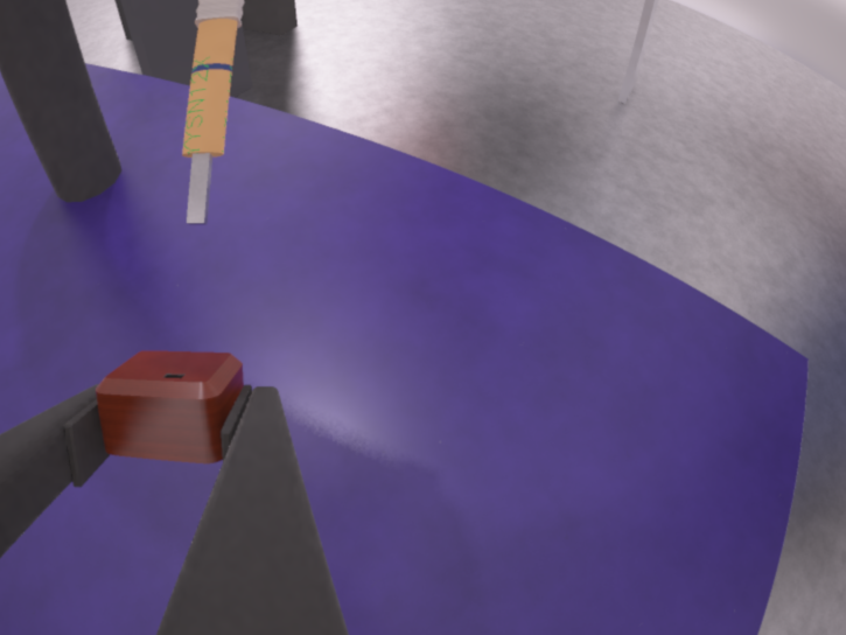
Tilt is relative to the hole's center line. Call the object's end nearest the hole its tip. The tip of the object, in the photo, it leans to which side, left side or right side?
left
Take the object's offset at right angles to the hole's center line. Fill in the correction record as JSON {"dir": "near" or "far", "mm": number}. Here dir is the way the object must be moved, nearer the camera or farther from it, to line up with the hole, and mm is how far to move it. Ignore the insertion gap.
{"dir": "near", "mm": 3.5}
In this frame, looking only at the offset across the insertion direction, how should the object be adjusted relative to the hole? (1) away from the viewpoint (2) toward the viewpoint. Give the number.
2
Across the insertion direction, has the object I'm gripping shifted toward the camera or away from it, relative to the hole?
It has shifted away from the camera.
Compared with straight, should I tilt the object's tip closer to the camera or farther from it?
Farther from the camera.
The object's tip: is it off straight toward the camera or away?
Toward, by 13°.
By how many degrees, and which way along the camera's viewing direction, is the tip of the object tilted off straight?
13° toward the camera
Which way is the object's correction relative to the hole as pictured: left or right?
Left
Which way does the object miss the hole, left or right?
right
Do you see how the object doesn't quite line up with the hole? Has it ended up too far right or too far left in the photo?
It's ended up too far right.
